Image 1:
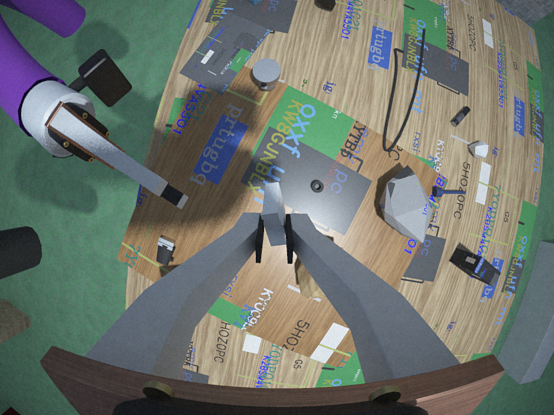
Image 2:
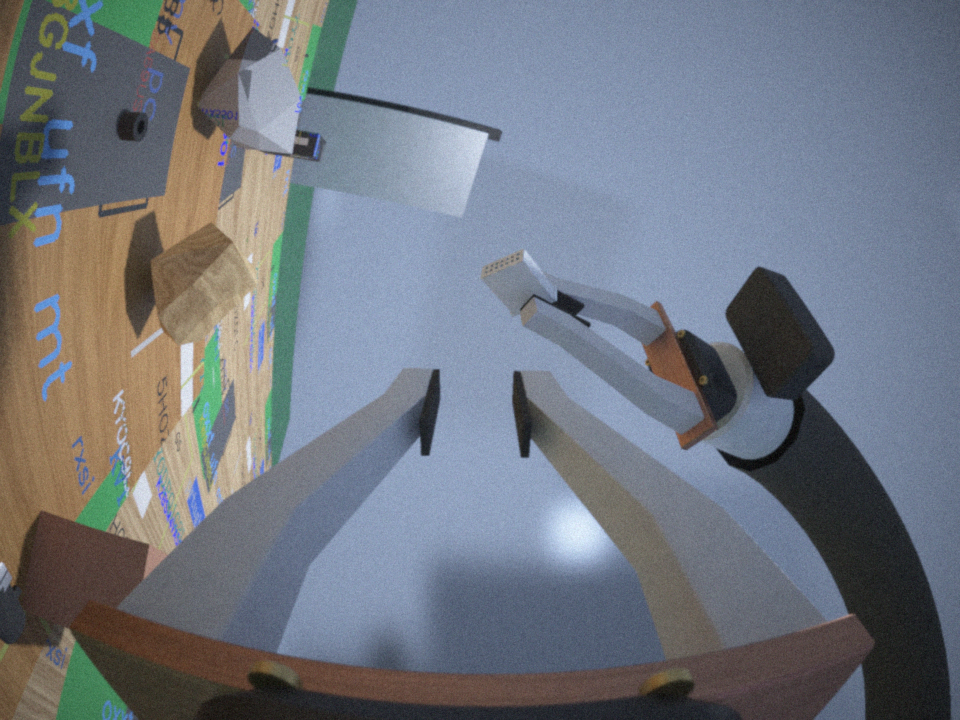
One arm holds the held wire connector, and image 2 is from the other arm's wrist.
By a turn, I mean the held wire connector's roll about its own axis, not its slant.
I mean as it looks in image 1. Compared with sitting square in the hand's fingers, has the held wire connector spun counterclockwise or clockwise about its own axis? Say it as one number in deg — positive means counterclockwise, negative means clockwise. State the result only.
+13

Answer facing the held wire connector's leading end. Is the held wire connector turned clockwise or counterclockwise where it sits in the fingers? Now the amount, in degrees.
clockwise, 13°

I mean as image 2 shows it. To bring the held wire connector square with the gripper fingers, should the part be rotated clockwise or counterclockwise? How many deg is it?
counterclockwise, 13°
